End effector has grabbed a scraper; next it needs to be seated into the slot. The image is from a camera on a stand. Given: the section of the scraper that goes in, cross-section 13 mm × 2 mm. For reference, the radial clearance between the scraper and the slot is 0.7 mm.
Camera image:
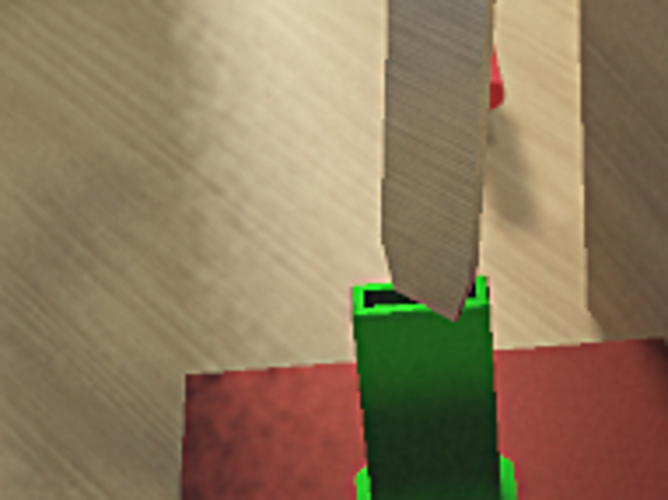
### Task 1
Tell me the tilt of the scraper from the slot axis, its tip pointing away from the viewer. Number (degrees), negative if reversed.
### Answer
5
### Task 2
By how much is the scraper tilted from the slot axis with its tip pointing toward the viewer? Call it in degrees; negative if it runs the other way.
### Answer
-5
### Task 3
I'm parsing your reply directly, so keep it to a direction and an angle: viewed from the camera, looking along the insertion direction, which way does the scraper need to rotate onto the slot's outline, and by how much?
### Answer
counterclockwise 39°
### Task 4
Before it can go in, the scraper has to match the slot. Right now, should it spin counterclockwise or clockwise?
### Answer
counterclockwise
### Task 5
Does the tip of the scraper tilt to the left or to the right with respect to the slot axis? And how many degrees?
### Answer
5° left
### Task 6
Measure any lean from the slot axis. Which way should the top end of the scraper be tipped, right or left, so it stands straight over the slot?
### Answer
It should be tipped left.
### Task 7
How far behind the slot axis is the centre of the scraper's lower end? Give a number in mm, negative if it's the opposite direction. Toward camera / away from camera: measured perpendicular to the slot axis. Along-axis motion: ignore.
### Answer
-14.0
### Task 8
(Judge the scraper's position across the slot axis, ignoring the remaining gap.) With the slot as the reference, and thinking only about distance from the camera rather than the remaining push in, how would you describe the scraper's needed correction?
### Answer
Further from the camera
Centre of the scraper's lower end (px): (426, 303)
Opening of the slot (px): (420, 294)
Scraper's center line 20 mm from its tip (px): (432, 180)
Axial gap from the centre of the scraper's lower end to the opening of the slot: 10.0 mm
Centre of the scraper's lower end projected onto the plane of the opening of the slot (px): (431, 365)
